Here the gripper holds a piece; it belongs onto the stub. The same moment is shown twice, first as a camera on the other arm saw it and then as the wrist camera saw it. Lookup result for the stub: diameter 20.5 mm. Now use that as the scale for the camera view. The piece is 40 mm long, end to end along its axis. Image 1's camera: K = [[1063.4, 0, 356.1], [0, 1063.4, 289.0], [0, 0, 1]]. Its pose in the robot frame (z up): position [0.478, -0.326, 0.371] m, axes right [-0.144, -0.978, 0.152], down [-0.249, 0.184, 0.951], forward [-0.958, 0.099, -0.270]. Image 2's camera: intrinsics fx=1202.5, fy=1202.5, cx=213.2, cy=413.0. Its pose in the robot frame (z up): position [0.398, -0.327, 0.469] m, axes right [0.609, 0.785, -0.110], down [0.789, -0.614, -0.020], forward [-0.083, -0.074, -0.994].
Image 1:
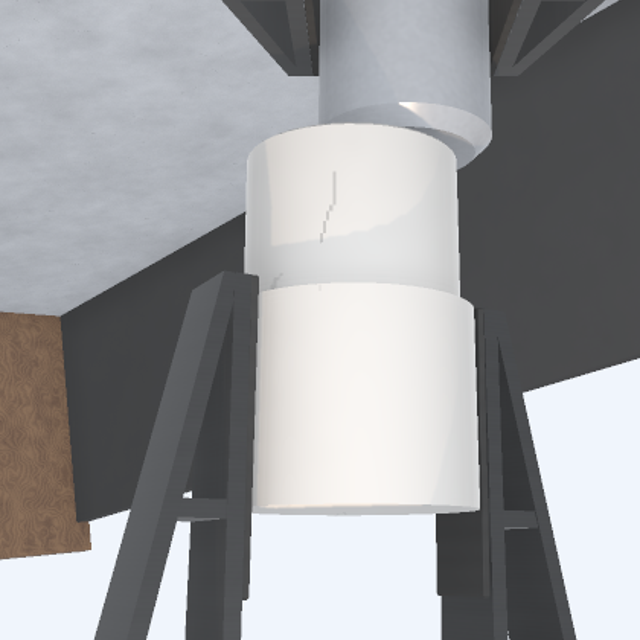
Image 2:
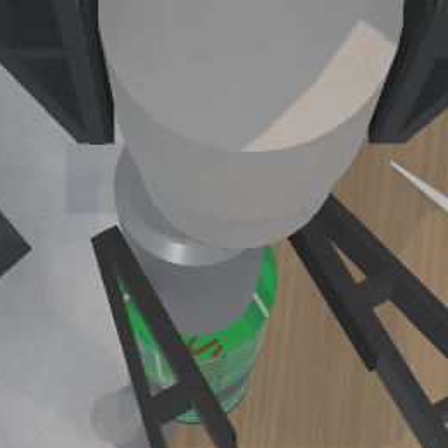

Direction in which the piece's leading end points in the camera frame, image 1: [0.00, -0.97, 0.25]
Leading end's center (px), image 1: [351, 162]
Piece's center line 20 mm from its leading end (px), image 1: [352, 328]
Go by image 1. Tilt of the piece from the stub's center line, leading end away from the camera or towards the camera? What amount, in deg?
0 deg
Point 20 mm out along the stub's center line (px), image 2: [195, 122]
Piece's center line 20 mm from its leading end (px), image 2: [243, 89]
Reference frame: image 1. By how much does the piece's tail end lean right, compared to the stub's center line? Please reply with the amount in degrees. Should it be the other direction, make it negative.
0
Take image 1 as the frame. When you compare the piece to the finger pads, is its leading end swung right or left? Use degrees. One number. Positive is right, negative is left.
-1
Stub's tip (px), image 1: [404, 154]
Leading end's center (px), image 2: [238, 152]
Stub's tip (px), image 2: [195, 180]
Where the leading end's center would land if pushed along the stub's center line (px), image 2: [238, 154]
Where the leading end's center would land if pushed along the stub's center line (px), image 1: [351, 155]
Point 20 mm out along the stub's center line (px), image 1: [406, 320]
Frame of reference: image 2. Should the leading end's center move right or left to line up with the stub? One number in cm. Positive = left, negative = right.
0.5
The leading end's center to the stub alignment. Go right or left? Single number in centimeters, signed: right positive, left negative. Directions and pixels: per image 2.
-0.5
